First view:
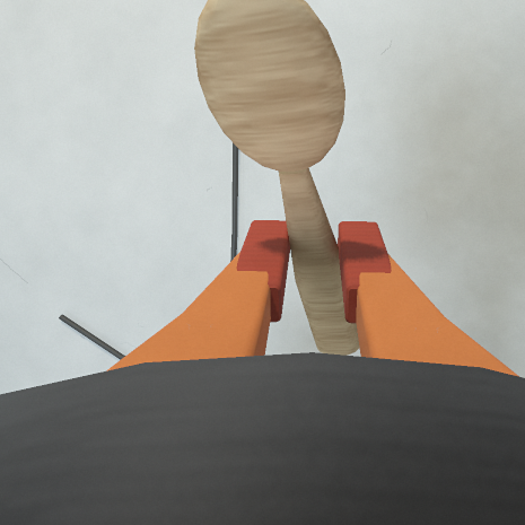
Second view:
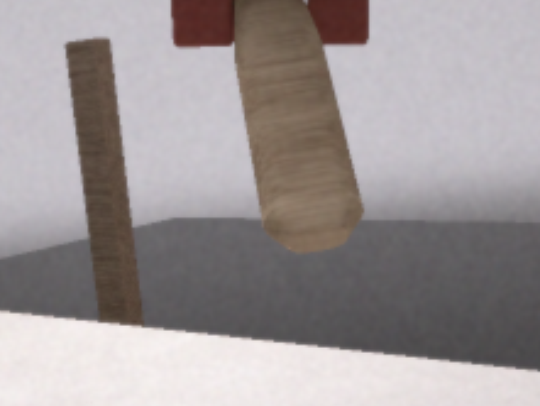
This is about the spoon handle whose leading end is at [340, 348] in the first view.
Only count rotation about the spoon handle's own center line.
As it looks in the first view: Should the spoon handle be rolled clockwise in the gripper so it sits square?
no
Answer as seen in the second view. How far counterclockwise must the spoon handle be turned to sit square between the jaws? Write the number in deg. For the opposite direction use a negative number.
-4
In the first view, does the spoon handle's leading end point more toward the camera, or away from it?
away
